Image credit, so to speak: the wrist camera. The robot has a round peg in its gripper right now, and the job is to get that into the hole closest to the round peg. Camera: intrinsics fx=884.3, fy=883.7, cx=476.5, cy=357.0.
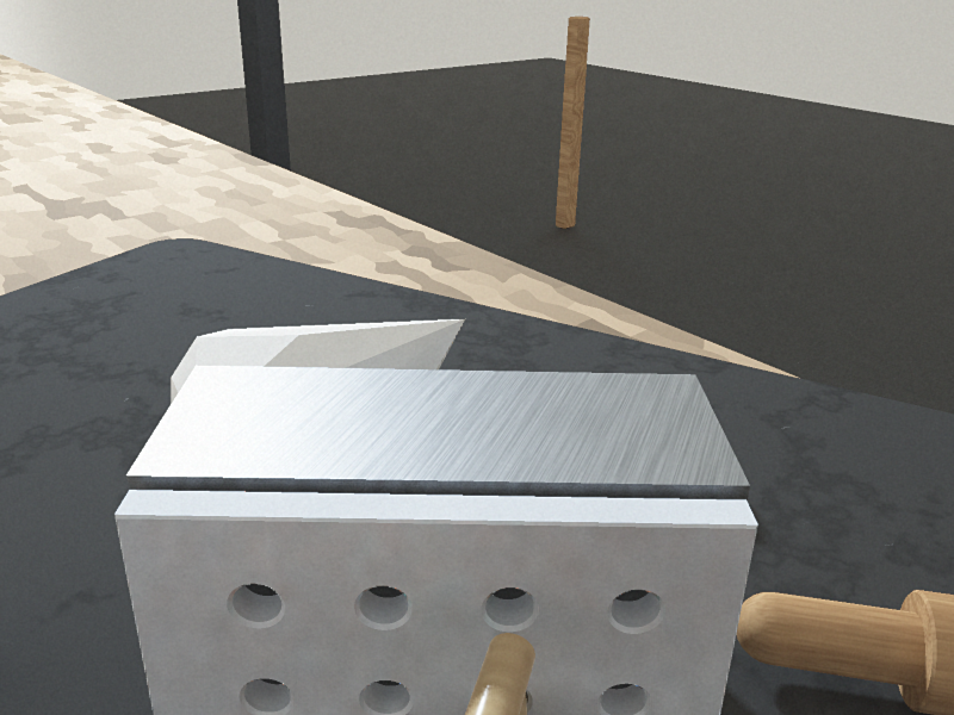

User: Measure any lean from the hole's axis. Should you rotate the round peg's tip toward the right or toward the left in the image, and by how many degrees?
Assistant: Toward the left, 15.0°

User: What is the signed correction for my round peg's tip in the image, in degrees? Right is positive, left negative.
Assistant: -15.0°

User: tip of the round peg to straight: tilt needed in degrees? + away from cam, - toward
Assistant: -2.0°

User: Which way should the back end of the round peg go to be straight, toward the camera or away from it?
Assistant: Away from the camera, by 2.0°.

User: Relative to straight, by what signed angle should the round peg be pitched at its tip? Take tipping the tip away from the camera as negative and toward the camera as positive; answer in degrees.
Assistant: +2.0°
